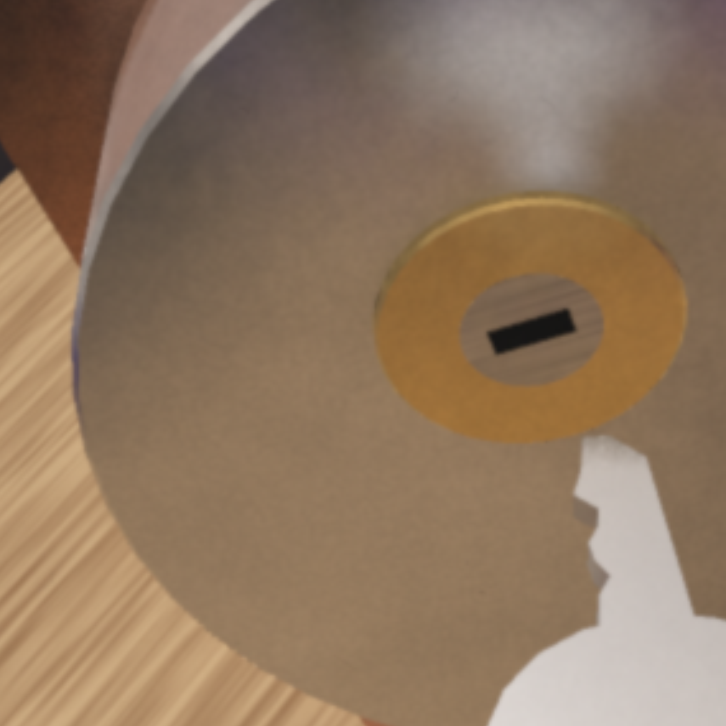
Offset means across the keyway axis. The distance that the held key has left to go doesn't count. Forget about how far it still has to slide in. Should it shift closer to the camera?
Yes
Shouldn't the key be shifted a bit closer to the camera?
Yes
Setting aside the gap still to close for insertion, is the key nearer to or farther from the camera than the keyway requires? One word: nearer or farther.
farther
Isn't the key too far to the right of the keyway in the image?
Yes
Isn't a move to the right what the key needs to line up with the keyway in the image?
No
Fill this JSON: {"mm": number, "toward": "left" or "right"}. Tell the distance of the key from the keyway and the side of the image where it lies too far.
{"mm": 3.6, "toward": "right"}
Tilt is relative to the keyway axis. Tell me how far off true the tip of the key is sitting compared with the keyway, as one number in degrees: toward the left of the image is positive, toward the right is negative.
3°
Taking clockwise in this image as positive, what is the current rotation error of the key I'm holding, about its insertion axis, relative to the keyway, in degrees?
+18°
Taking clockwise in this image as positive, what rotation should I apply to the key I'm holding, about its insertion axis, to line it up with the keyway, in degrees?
-18°
